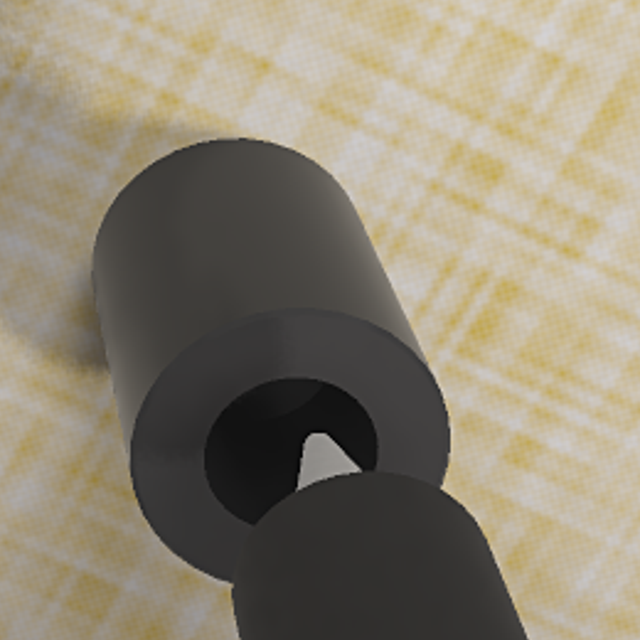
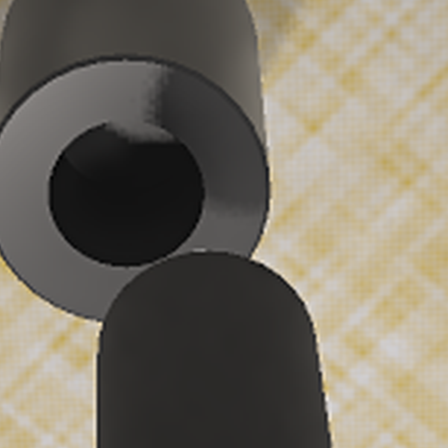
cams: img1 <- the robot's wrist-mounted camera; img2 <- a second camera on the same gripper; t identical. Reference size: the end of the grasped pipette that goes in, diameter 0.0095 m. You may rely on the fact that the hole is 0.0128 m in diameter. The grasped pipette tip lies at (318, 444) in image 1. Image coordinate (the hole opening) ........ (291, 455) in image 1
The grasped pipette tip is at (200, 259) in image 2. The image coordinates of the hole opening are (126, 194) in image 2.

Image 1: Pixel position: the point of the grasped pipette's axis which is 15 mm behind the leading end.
(355, 562)

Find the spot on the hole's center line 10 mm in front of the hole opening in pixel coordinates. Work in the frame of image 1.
(314, 527)

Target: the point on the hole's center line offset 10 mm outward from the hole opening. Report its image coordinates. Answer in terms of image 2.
(125, 244)

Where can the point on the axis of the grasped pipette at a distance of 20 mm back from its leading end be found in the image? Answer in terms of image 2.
(208, 366)

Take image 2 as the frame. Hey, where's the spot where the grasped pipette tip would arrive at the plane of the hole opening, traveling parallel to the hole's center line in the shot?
(199, 212)

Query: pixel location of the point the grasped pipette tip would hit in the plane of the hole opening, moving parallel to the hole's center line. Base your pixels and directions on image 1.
(295, 380)

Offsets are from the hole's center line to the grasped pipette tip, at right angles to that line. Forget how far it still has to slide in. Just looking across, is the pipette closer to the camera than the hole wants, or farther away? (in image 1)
closer

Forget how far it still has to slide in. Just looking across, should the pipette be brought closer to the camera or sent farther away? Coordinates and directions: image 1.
farther away

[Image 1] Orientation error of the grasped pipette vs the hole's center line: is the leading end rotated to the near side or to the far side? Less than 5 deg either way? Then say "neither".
neither

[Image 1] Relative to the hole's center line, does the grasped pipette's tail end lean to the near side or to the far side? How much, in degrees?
1 deg to the near side

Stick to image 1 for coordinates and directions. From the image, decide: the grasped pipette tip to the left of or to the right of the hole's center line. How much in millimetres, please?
2 mm right

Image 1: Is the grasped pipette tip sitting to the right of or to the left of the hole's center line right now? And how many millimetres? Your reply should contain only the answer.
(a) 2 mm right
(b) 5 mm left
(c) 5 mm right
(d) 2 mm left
a
